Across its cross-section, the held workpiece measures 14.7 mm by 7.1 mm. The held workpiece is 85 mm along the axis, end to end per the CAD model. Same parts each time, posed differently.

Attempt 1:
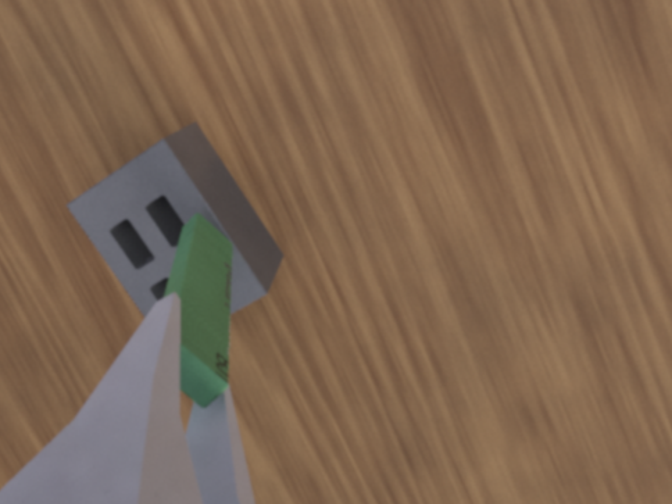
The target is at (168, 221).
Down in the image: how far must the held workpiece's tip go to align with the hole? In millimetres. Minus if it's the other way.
-3.2
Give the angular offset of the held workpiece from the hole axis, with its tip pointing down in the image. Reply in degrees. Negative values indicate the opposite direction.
0

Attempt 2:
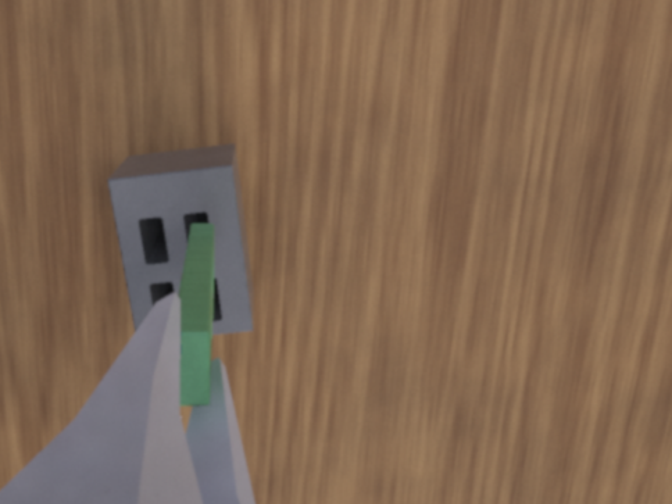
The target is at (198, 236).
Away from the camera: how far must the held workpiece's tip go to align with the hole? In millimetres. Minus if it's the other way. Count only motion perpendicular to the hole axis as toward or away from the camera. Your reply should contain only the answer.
0.9
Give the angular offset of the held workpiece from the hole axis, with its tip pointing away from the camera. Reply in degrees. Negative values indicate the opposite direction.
4

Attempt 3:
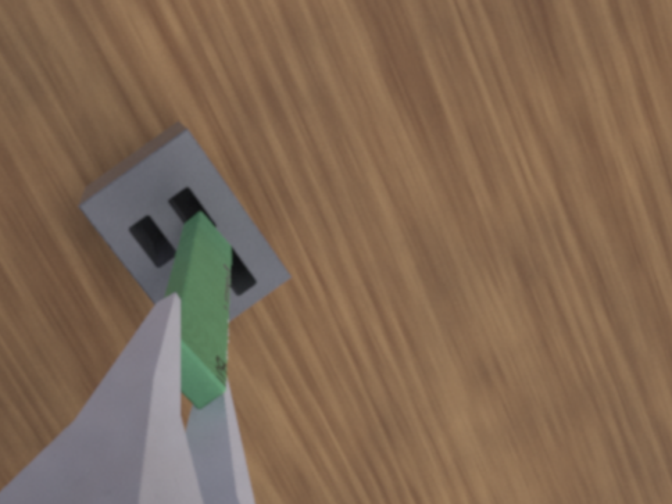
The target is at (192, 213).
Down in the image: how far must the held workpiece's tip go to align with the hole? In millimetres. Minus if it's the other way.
-6.6
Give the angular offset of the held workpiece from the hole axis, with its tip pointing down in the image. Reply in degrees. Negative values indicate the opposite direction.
-5

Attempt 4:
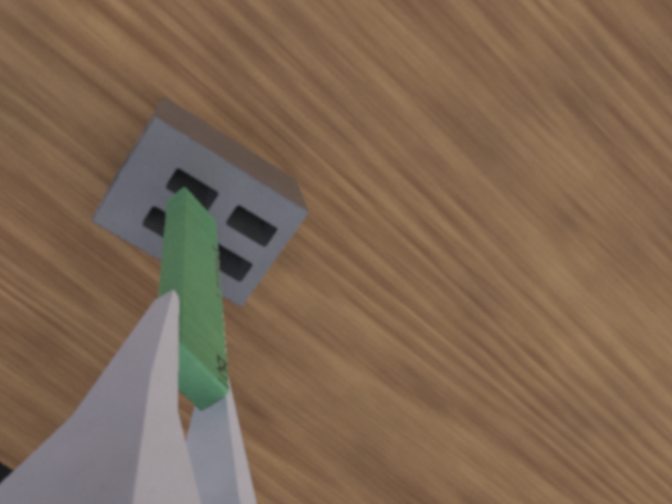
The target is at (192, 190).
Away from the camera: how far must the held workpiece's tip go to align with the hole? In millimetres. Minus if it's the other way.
-3.0
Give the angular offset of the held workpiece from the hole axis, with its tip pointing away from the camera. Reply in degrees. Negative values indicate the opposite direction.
-3

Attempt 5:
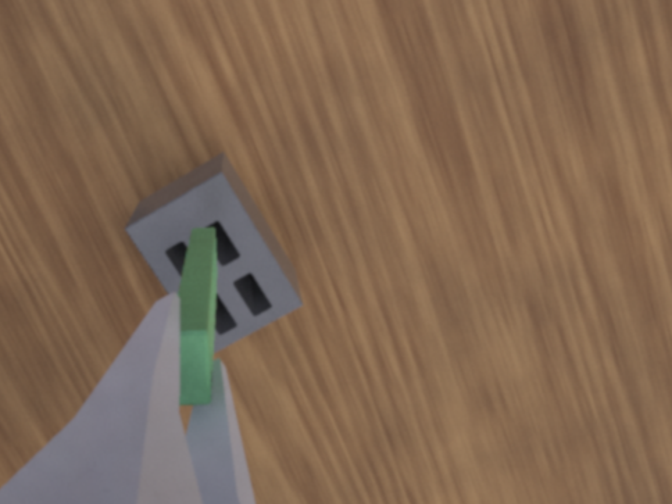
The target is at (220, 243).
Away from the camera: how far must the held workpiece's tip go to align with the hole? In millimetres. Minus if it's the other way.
6.9
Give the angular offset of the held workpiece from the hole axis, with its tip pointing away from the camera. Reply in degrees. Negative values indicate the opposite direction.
4

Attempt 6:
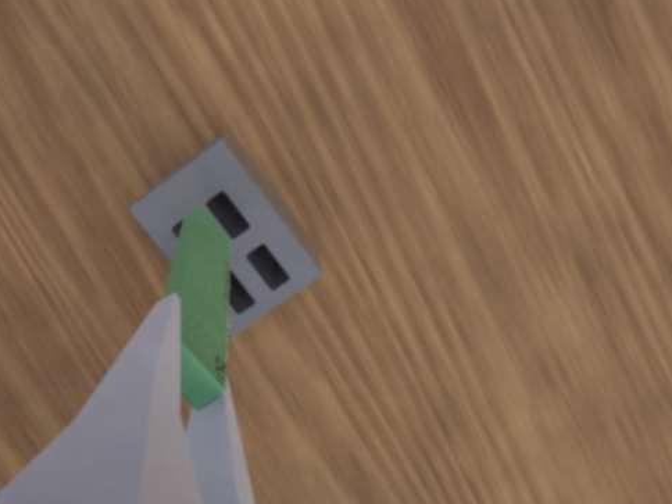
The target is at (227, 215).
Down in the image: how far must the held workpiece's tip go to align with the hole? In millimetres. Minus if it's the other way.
0.1
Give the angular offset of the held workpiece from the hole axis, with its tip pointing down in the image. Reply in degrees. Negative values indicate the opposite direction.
-5

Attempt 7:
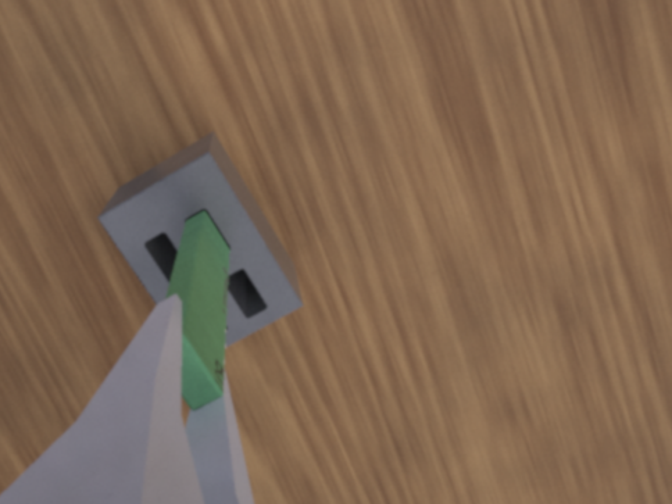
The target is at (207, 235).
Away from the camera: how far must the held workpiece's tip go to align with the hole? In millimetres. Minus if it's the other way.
0.0
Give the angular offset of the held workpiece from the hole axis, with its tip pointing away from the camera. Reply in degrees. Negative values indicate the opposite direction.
0

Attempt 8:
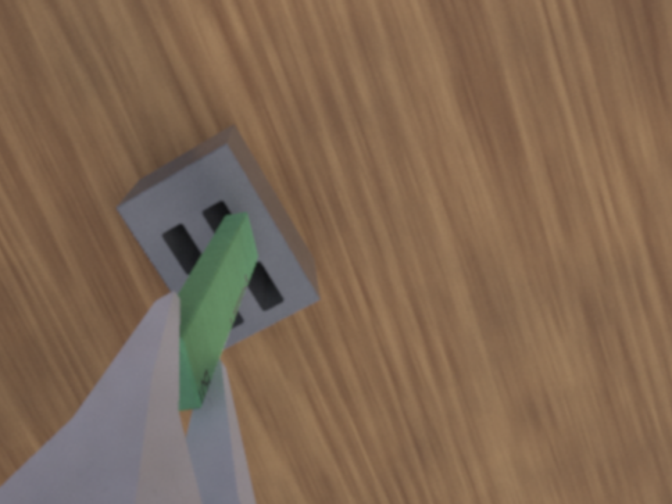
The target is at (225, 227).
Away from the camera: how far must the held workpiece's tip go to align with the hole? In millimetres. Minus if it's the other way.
-1.2
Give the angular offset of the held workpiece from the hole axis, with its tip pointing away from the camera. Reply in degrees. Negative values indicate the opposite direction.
-1
